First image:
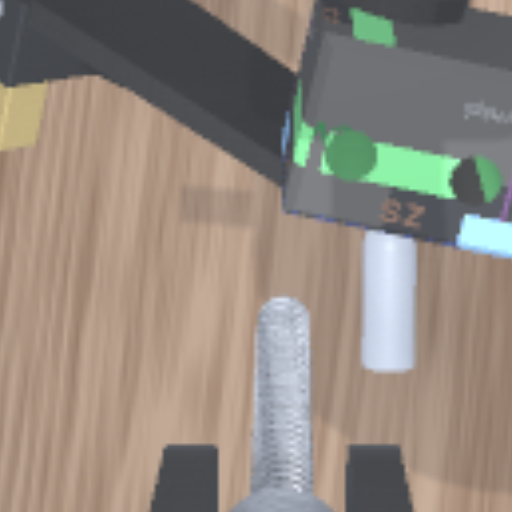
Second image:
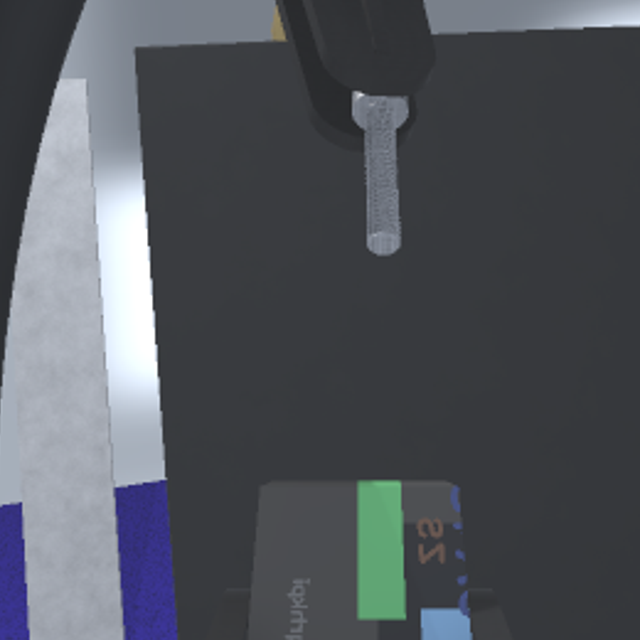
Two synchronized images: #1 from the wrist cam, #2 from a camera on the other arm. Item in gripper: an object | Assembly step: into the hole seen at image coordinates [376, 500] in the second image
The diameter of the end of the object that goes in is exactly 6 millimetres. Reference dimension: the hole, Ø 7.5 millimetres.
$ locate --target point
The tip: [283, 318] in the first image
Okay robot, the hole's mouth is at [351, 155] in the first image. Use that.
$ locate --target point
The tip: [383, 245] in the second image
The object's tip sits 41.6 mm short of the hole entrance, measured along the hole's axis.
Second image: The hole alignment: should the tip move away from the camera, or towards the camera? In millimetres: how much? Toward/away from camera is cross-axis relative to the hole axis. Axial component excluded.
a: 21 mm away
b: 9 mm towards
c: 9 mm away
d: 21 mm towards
c
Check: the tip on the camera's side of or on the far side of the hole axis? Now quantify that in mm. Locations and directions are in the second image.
Camera's side, 9 mm
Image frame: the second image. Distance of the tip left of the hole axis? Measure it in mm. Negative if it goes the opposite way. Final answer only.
-2
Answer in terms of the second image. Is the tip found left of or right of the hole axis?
Right
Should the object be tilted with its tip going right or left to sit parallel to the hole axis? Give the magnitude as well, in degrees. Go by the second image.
0.0°
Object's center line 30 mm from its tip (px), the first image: [281, 502]
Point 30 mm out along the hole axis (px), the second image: [374, 331]
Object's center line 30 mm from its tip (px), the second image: [380, 130]
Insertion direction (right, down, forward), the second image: [0.00, 0.68, -0.73]
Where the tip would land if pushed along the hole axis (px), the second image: [389, 470]
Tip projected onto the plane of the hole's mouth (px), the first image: [285, 153]
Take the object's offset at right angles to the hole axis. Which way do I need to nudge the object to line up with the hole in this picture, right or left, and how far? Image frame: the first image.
Right, 9 mm
